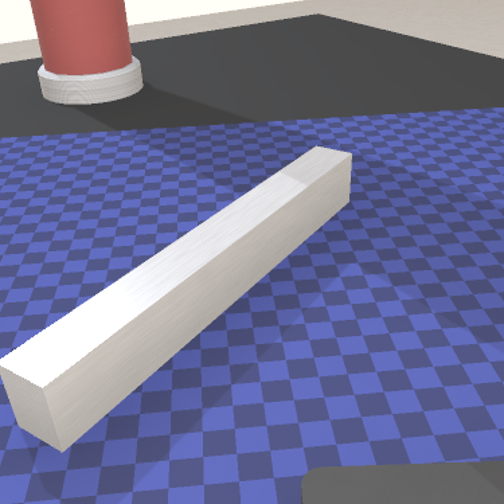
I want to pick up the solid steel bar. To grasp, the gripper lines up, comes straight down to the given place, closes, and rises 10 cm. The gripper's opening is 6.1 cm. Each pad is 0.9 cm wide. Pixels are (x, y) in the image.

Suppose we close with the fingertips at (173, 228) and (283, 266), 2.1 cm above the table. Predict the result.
It's held firmly, and lifts cleanly.
